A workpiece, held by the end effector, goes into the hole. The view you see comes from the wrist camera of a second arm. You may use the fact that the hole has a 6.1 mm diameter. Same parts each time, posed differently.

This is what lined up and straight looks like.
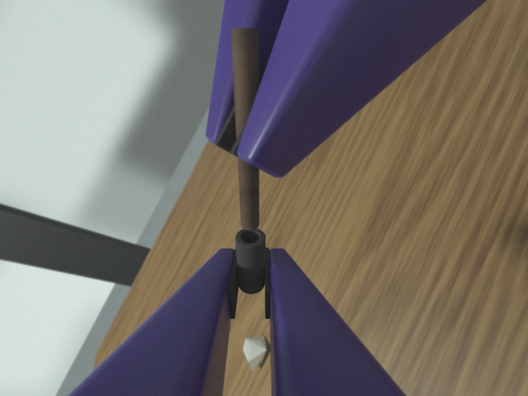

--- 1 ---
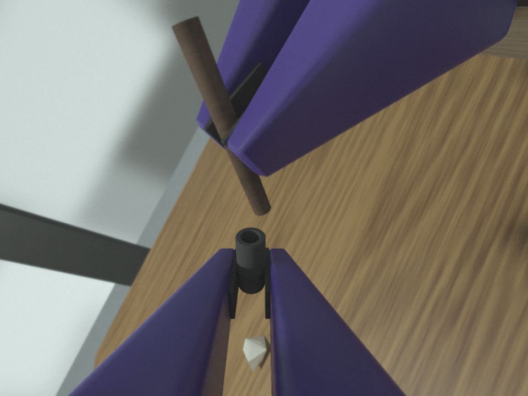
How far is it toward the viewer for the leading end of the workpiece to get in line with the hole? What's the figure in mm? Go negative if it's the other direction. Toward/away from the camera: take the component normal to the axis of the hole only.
3

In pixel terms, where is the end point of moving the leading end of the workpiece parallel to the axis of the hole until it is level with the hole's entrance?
x=262, y=230

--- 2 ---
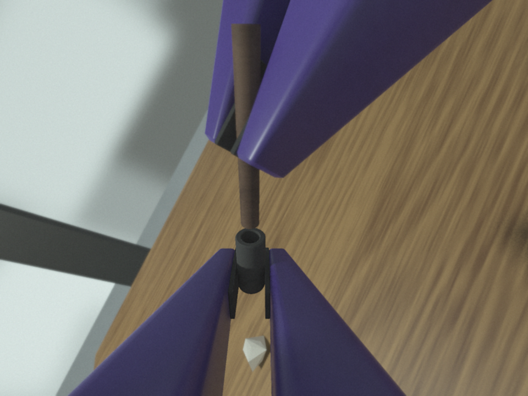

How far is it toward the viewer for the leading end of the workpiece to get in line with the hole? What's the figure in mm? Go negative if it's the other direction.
0

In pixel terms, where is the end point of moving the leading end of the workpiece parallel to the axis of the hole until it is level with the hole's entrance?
x=250, y=236

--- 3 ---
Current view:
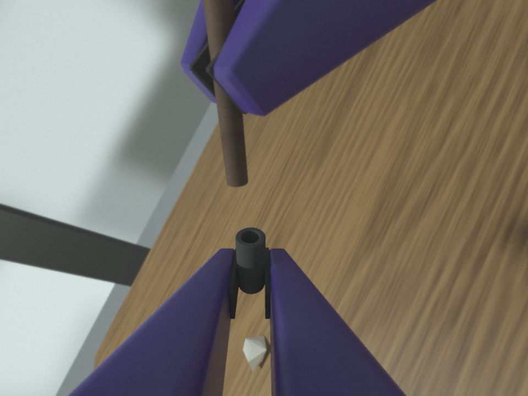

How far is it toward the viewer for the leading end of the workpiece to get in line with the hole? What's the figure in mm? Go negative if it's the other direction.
-2

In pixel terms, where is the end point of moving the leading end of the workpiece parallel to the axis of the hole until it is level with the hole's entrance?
x=240, y=240

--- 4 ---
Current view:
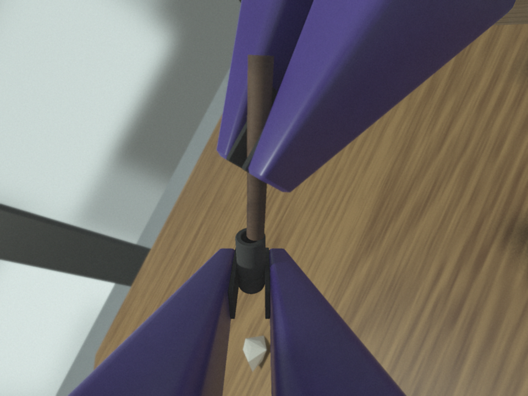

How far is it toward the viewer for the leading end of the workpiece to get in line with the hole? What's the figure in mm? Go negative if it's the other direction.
0

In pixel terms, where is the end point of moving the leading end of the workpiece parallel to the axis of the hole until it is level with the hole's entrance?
x=255, y=235
